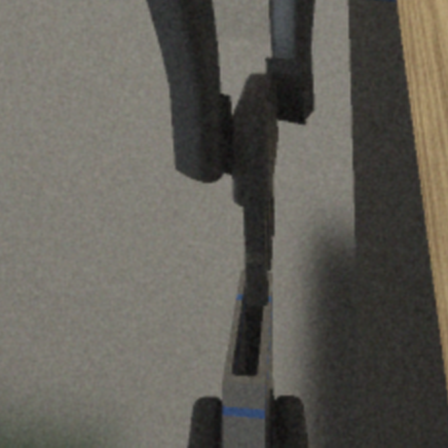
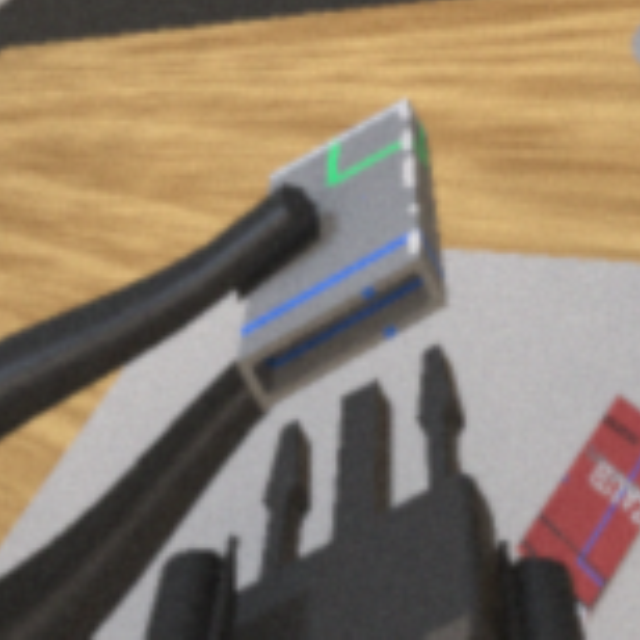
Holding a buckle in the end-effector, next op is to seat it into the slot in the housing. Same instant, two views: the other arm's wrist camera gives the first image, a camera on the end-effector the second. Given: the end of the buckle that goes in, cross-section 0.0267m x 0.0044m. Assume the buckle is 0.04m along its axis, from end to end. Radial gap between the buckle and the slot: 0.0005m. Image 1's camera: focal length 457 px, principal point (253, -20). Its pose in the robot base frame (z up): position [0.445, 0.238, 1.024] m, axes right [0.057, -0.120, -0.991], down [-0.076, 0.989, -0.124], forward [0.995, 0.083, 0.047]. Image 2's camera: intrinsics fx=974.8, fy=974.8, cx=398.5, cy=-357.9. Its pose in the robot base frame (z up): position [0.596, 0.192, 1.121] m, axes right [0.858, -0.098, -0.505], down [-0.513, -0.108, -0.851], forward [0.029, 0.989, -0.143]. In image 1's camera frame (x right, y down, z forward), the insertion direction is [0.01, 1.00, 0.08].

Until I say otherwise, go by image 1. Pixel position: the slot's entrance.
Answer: (250, 318)
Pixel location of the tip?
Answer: (262, 263)
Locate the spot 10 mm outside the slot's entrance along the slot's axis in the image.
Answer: (250, 276)
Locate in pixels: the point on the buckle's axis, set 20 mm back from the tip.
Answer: (259, 180)
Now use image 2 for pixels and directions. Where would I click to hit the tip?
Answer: (367, 399)
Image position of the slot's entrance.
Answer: (342, 333)
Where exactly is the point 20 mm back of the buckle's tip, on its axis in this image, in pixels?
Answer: (361, 534)
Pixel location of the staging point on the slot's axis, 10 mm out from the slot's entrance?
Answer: (340, 386)
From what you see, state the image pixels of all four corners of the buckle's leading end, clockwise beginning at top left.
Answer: (279, 427), (439, 341), (454, 371), (295, 456)
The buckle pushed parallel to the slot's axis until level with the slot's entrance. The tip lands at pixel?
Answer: (367, 339)
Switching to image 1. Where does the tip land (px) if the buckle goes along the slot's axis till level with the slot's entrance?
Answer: (262, 309)
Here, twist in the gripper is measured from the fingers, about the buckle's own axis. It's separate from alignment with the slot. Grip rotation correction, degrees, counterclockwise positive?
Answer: -29°
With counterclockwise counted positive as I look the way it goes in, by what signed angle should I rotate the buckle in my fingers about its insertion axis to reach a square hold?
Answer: -29°
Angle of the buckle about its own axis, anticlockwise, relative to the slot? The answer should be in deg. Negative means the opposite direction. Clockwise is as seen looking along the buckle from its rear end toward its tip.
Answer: -1
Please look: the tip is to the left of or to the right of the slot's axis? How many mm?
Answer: Right, 2.8 mm
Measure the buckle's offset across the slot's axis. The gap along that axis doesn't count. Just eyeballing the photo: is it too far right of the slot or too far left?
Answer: It's too far right.
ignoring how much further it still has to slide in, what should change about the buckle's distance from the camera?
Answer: make it closer
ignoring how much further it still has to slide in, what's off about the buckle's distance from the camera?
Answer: it's too far
